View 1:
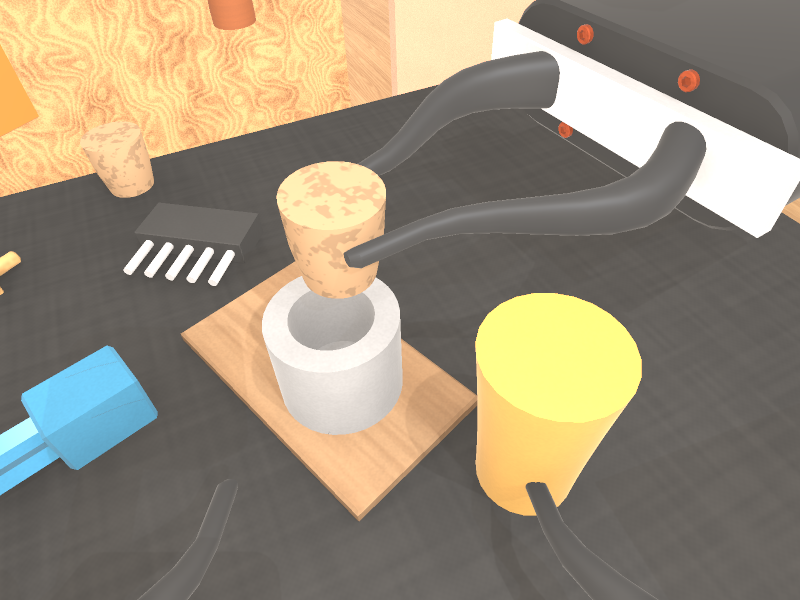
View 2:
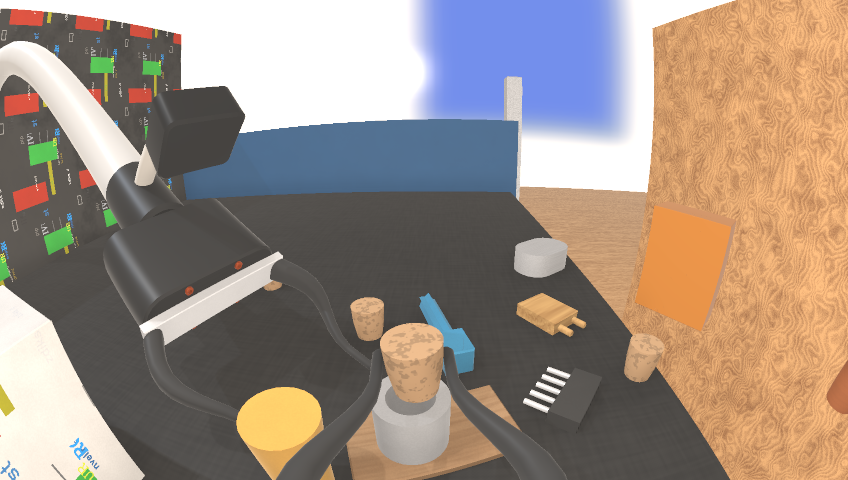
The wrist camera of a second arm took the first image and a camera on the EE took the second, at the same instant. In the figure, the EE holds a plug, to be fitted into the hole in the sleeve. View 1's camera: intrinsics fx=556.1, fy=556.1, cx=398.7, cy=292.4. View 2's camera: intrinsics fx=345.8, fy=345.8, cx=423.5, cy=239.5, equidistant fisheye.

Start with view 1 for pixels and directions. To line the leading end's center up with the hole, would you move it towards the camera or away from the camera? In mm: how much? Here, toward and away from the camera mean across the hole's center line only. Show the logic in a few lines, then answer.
View 1: leading end at [339, 270], hole at [331, 315]
View 2: leading end at [416, 386], hole at [410, 396]
Let g be the gap along the axis, d the offset away from view 1's camera, and s the offset to the right in view 1
s ≈ 3.8 mm
In view 1 it looks 10.4 mm out along the axis: 0.67 g + 0.74 d - 0.02 s = 10.4
In view 2 it looks 4.0 mm out along the axis: 0.71 g - 0.26 d - 0.66 s = 4.0
Solving: g = 10.8 mm, d = 4.4 mm
Answer: towards, 4.4 mm
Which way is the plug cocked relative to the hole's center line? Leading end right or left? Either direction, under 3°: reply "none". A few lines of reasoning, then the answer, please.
Leading end at [339, 270]
20 mm back along its center line: [333, 206]
If it were straight, that would be at [330, 204]
The difference has a component of 2.4 px right
At about 4.66 px/mm, that's 2.4 / 4.66 = 0.5 mm
Its upper end leans asin(0.5 / 20) = 1° that way, so its leading end points left
Answer: none
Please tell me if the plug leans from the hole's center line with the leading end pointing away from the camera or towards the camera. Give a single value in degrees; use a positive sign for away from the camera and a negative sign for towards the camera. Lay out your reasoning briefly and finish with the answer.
If it were straight, the plug would be seen about 47° from end-on
It's seen about 44° from end-on
Its upper end leans 47 - 44 = 3° towards the camera, so its leading end points away from the camera
Answer: 3
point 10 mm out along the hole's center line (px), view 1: [326, 288]
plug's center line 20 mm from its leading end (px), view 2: [412, 348]
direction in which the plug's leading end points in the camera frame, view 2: [0.06, 0.94, 0.34]
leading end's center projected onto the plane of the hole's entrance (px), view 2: [417, 405]
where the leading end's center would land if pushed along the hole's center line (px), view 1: [344, 301]
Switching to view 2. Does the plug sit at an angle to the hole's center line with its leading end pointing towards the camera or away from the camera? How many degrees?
0°
